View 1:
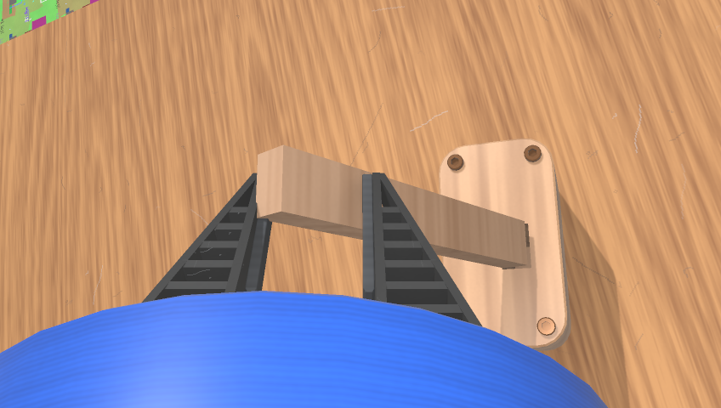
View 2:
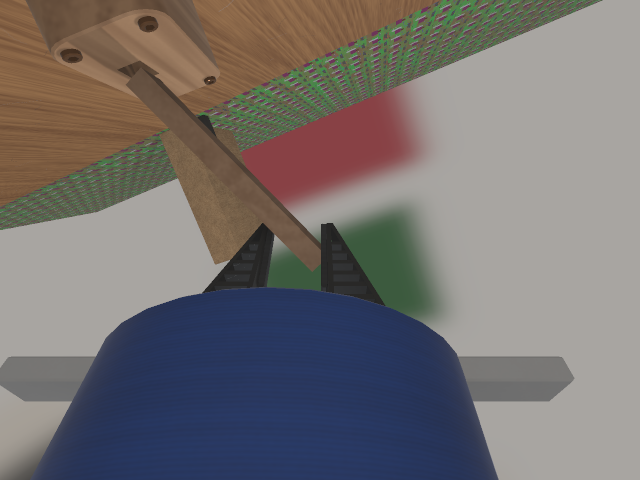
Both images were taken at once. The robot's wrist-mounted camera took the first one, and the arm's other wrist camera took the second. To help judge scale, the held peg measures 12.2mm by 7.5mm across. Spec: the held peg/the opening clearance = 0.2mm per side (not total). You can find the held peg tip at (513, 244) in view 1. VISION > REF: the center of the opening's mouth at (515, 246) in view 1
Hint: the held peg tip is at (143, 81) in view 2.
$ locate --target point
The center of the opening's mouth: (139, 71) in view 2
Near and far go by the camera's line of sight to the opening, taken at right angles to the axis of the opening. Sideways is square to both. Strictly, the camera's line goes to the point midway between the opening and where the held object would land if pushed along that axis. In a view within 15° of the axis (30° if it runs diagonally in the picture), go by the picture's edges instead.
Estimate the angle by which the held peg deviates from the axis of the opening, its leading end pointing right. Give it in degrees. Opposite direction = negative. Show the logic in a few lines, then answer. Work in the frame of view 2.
Leading end at (143, 81)
50 mm back along its center line: (251, 191)
If it were straight, that would be at (203, 222)
The difference has a component of 54.8 px right
At about 2.89 px/mm, that's 54.8 / 2.89 = 19.0 mm
Its tail end leans asin(19.0 / 50) = 22° that way, so its leading end points left
Final answer: -22

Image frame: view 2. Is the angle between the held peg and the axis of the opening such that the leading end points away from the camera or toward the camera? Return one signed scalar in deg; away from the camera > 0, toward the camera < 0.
9

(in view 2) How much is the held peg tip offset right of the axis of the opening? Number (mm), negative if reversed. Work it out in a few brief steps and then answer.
Leading end at (143, 81), opening at (139, 71)
Gap along the axis ≈ 3.4 mm
Pushed straight in, it lands at (139, 71)
Its miss has a component of 0.2 px left
Scale that way ≈ 3.22 px/mm
Offset = 0.2 / 3.22 = 0.1 mm
Final answer: -0.1

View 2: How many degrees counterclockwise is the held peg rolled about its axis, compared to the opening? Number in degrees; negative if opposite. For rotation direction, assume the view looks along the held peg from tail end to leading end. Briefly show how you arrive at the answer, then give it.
Across its leading end, its midline runs from (136, 90) to (150, 73)
Matched to the opening, that would run from (136, 90) to (150, 73)
So it's rolled about 0°
Final answer: 0

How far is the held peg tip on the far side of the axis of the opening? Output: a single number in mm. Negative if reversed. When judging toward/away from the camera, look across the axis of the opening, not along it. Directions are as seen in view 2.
-0.2

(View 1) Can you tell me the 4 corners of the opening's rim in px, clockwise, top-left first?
(499, 225), (528, 223), (531, 267), (502, 269)

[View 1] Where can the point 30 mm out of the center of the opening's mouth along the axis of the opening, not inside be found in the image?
(501, 224)

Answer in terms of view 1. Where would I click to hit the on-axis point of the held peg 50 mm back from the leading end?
(395, 214)

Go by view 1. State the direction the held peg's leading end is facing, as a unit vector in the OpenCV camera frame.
[0.69, 0.18, 0.70]

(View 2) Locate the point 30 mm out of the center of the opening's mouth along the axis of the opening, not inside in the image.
(176, 159)

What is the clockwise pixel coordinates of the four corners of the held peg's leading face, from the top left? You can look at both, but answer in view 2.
(140, 67), (159, 79), (145, 94), (125, 84)

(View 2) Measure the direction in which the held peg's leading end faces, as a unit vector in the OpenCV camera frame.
[-0.69, -0.71, -0.12]

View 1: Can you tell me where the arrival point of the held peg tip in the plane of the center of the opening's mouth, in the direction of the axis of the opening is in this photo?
(515, 246)
